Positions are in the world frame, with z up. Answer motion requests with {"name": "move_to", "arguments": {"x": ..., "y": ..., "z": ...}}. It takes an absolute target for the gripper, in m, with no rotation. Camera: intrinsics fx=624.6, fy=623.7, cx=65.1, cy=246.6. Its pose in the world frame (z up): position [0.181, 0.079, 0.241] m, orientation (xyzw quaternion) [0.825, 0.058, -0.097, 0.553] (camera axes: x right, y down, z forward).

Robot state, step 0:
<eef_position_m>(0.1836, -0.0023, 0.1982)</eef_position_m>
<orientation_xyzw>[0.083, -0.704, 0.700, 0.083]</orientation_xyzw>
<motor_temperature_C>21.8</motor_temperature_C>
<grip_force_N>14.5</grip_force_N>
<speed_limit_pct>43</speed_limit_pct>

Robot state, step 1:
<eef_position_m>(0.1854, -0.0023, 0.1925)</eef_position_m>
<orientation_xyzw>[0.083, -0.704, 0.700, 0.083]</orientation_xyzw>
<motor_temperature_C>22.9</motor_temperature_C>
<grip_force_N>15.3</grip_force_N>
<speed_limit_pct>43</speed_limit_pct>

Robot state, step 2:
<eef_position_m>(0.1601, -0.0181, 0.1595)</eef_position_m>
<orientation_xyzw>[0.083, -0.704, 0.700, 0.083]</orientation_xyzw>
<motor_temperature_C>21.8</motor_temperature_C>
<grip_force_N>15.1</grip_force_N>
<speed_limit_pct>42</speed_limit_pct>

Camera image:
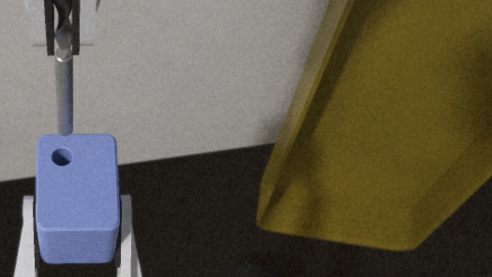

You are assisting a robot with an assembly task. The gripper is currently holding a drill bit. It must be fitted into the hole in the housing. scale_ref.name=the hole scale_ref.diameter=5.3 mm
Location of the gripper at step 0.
(0.1836, -0.0023, 0.1982)

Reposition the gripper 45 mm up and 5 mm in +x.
{"name": "move_to", "arguments": {"x": 0.1651, "y": -0.0181, "z": 0.2045}}

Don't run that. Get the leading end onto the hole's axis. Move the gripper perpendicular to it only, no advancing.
{"name": "move_to", "arguments": {"x": 0.1599, "y": -0.0181, "z": 0.1630}}
